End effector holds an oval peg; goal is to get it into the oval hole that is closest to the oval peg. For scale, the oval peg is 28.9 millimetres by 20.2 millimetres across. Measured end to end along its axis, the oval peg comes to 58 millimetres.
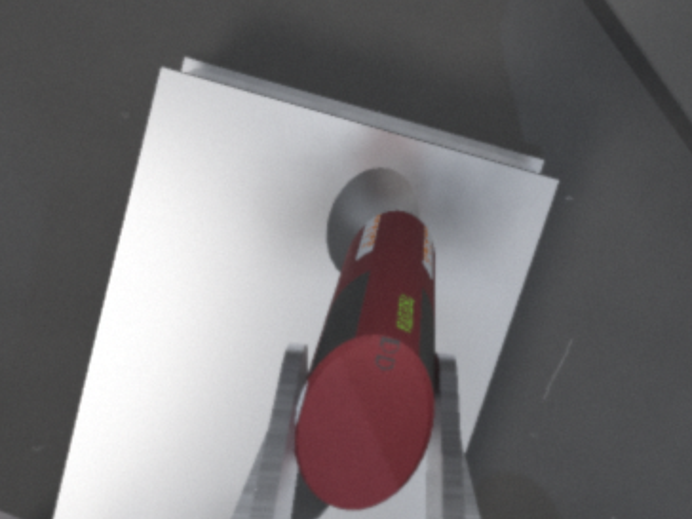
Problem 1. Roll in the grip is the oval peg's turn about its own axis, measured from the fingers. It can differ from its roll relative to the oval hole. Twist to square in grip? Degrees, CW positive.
-10.4°

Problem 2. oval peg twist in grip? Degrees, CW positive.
+10.4°

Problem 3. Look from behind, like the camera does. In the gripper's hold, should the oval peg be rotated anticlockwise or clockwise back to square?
It should be rotated anticlockwise by 10.4 degrees.

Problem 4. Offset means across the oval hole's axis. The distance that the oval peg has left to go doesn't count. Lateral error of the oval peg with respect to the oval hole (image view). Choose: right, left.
Right

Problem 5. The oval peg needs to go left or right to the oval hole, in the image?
Left

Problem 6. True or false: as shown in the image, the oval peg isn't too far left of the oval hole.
True

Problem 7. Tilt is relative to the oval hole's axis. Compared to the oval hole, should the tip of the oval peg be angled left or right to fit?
Left.

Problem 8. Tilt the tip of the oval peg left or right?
Left

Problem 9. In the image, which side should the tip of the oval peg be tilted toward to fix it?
Left

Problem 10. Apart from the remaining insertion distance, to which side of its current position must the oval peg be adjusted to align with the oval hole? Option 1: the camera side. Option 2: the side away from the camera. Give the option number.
1
